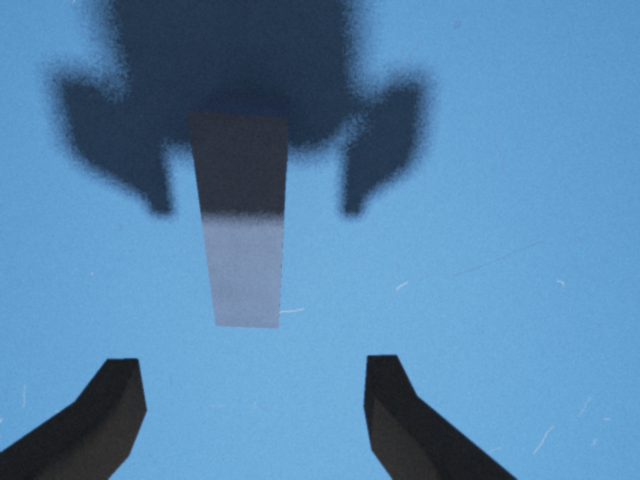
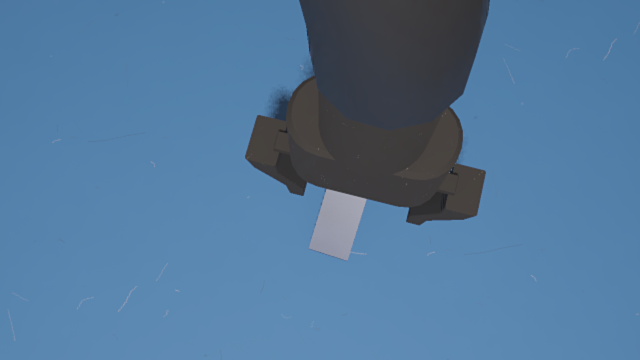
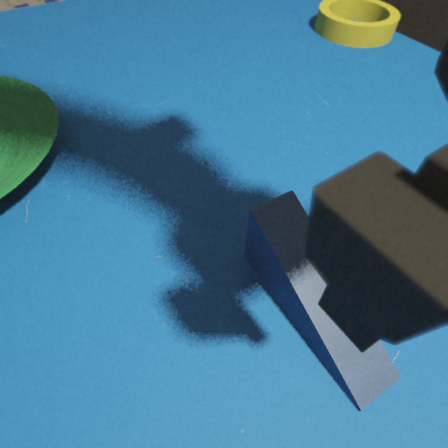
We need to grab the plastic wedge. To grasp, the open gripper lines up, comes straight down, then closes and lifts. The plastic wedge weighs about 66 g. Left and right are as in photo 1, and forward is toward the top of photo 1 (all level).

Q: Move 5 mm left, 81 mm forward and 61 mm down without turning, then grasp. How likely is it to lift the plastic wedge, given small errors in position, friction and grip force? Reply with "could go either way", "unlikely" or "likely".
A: could go either way
